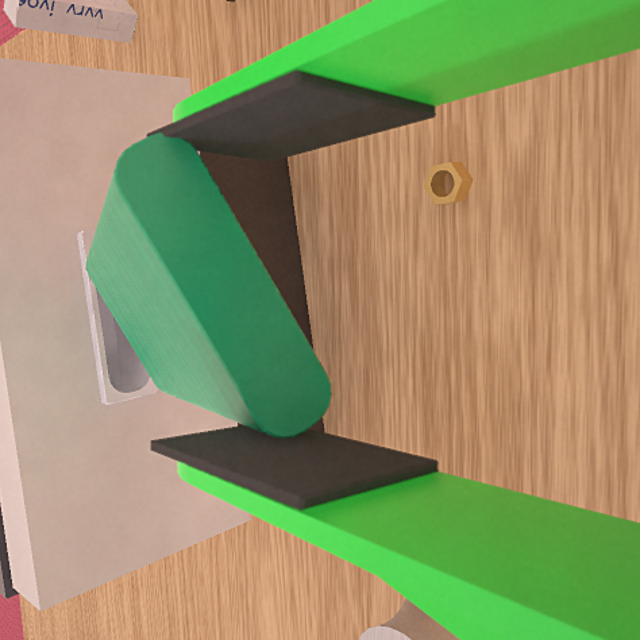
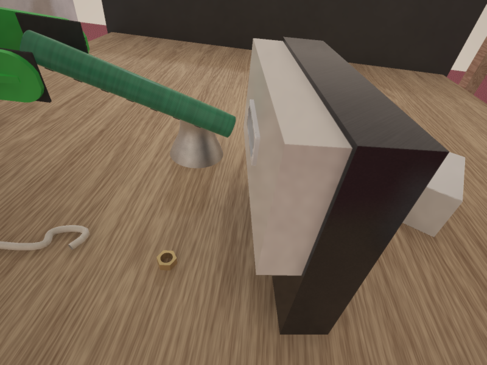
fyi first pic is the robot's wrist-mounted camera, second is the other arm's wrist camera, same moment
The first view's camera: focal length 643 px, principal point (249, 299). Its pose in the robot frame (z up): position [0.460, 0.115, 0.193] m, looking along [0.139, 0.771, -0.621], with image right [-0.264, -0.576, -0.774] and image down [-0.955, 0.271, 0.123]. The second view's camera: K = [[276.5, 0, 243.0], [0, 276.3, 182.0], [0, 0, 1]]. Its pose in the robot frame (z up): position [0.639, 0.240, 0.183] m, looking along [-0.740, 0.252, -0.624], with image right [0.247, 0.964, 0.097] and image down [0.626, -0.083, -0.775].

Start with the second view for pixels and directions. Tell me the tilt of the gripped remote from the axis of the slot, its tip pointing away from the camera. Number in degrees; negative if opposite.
+13

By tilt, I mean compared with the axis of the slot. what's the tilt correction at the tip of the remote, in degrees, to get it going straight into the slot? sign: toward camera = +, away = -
+13°

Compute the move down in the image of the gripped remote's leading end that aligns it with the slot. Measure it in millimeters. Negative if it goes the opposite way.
+3.0

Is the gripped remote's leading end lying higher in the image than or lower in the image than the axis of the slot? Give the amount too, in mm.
higher, 3.0 mm

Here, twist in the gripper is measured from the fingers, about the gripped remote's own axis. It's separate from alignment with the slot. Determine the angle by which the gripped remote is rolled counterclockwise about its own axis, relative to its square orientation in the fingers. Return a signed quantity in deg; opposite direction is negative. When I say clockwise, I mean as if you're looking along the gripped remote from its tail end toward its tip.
+30

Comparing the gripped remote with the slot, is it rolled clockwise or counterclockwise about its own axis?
counterclockwise

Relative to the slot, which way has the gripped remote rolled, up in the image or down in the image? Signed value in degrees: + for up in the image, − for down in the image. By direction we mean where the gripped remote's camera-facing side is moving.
+22

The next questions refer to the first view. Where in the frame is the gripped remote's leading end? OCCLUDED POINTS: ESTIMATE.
(141, 319)

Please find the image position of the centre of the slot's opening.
(121, 314)

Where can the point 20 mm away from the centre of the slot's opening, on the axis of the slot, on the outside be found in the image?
(154, 310)

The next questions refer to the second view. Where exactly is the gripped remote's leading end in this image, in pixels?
(225, 122)

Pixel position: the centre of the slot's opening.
(250, 129)

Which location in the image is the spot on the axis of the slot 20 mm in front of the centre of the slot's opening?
(217, 127)

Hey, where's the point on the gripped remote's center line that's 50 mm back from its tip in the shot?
(142, 89)

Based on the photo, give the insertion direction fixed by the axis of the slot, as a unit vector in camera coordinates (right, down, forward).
[0.99, 0.05, 0.09]

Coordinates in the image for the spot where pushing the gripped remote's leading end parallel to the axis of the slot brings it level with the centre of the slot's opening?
(250, 124)

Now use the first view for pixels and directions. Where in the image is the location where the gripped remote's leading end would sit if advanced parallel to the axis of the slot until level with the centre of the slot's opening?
(115, 321)

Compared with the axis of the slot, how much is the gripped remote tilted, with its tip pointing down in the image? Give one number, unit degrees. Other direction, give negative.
+2

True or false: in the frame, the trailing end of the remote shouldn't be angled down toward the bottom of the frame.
False
